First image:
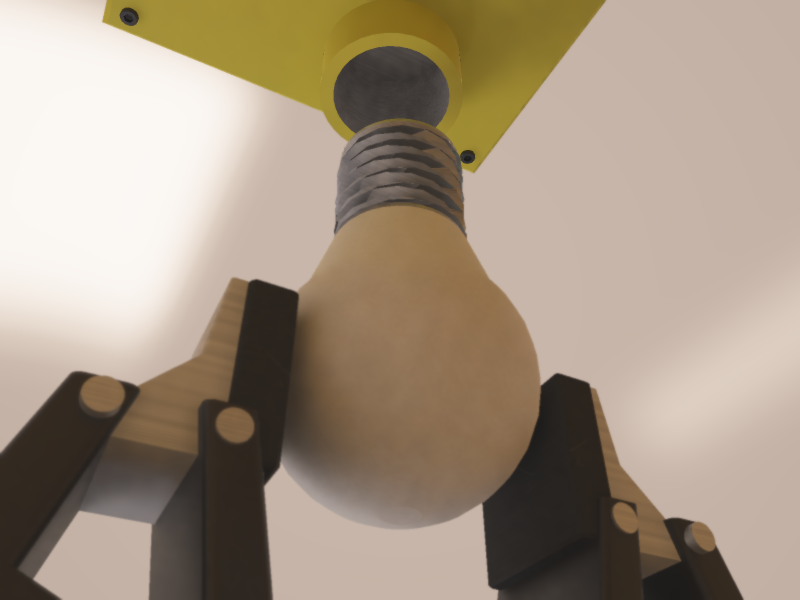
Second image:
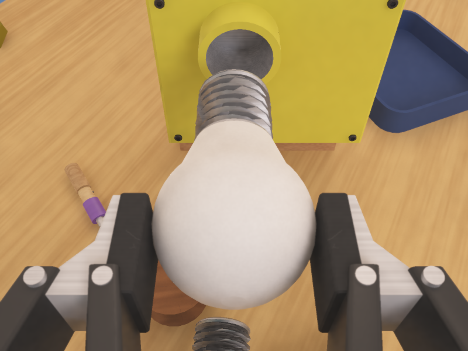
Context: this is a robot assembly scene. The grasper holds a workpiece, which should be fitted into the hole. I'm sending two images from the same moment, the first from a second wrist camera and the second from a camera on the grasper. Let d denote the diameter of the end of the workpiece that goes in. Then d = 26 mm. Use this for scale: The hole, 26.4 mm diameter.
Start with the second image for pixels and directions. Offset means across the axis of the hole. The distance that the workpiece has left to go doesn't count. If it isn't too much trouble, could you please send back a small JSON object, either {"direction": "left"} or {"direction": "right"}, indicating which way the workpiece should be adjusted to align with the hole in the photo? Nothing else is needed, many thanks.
{"direction": "right"}
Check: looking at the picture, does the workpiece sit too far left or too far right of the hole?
Too far left
